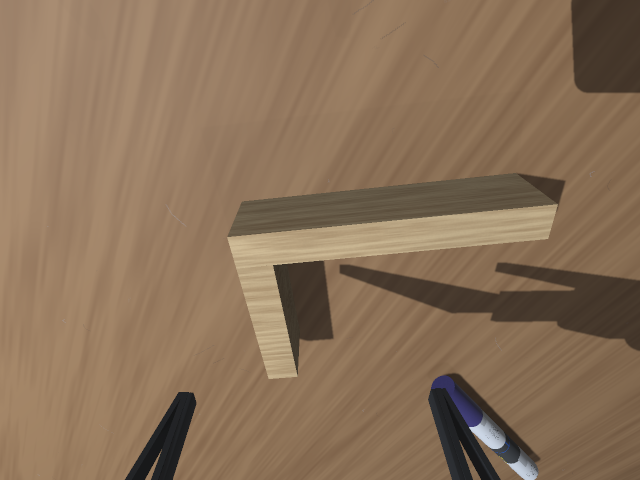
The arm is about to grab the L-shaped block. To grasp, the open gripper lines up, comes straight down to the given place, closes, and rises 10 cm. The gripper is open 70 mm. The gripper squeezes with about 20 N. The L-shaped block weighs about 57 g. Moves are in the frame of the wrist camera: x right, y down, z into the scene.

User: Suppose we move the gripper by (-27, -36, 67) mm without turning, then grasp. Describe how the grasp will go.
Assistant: It's held firmly, and lifts cleanly.
